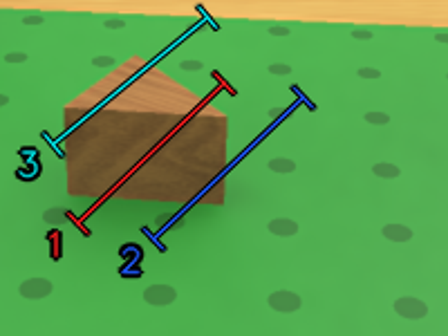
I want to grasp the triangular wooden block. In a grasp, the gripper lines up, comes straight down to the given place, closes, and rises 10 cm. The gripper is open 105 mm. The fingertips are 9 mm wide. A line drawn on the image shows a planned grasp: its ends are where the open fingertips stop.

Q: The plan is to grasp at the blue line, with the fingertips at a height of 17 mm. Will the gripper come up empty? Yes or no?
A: Yes
